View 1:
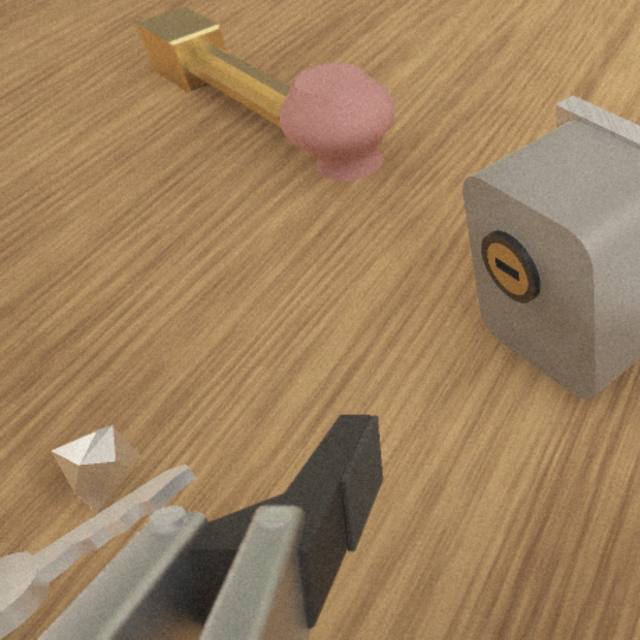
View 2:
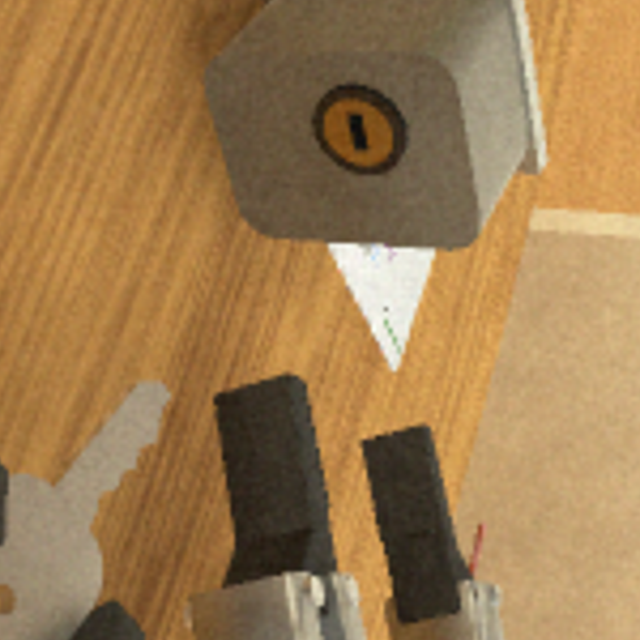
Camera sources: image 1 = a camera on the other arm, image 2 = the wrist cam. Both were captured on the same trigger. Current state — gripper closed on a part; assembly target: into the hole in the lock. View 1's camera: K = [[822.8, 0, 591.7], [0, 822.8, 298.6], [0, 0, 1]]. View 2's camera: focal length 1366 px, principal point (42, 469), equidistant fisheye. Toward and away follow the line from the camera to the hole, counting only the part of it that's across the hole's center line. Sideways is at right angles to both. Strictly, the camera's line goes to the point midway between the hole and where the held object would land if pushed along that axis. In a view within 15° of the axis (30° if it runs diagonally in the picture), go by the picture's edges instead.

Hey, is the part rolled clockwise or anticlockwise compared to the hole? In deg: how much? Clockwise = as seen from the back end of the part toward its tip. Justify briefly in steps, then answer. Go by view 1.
Across its tip, its midline runs from (187, 465) to (194, 477)
Matched to the hole, that would run from (188, 467) to (193, 475)
So it's rolled about 25° anticlockwise
=> anticlockwise, 25°
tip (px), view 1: (191, 471)
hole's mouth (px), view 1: (507, 269)
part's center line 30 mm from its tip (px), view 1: (17, 584)
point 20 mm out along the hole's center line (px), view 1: (440, 313)
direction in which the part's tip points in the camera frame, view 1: [0.69, -0.50, 0.52]
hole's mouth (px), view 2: (358, 132)
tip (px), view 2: (160, 391)
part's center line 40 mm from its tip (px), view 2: (9, 582)
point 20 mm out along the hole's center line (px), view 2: (316, 188)
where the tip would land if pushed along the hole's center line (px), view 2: (359, 130)
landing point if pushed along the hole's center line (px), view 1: (505, 266)
